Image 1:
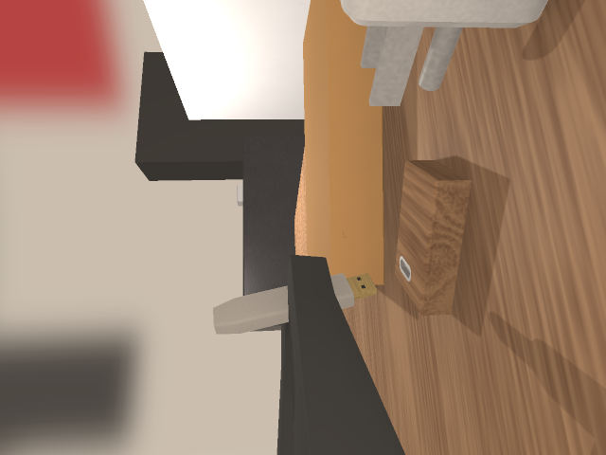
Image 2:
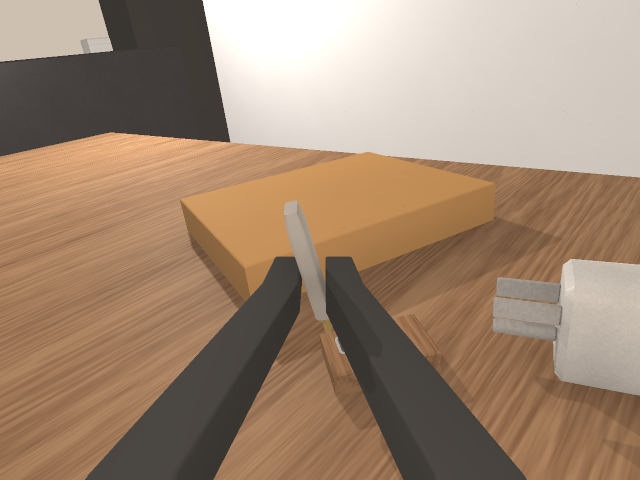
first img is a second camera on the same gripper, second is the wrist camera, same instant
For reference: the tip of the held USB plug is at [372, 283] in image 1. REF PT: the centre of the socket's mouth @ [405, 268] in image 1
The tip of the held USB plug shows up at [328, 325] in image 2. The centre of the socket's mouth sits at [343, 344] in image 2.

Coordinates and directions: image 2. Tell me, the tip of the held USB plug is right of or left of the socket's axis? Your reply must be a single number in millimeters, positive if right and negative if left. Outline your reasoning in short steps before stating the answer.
Tip at [328, 325], socket at [343, 344]
Gap along the axis ≈ 9.2 mm
Pushed straight in, it lands at [331, 347]
Its miss has a component of 12.3 px left
Scale that way ≈ 2.96 px/mm
Offset = 12.3 / 2.96 = 4.2 mm
Answer: -4.2

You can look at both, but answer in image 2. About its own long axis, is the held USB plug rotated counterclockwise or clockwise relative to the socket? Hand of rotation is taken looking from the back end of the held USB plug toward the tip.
clockwise

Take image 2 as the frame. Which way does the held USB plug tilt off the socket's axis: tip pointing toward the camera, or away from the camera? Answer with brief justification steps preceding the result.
If it were straight, the held USB plug would be seen about 55° from end-on
It's seen about 48° from end-on
Its back end leans 55 - 48 = 7° toward the camera, so its tip points away from the camera
Answer: away

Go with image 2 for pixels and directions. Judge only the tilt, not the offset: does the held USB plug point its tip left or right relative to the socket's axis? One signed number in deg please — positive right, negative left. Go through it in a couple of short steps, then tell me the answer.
Tip at [328, 325]
30 mm back along its center line: [304, 251]
If it were straight, that would be at [318, 242]
The difference has a component of 14.0 px left
At about 3.38 px/mm, that's 14.0 / 3.38 = 4.1 mm
Its back end leans asin(4.1 / 30) = 8° that way, so its tip points right
Answer: 8
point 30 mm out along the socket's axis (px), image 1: [299, 271]
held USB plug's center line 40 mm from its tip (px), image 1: [233, 316]
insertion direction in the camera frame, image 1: [1.00, -0.02, 0.07]
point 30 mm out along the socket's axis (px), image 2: [334, 266]
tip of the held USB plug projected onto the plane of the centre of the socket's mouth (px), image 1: [404, 282]

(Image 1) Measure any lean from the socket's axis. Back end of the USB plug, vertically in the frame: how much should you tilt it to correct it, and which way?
11°, up

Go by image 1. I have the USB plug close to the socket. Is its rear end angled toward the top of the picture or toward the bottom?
Bottom
